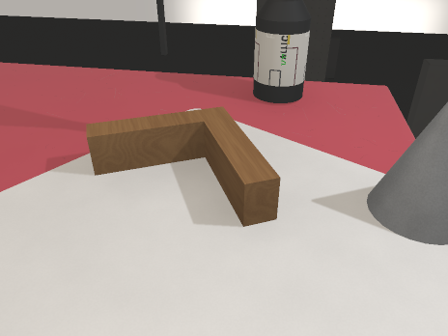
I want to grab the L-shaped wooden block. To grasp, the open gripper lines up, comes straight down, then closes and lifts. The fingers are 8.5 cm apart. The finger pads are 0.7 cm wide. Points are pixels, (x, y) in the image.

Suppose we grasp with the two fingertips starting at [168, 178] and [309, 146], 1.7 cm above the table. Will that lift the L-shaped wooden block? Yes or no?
Yes
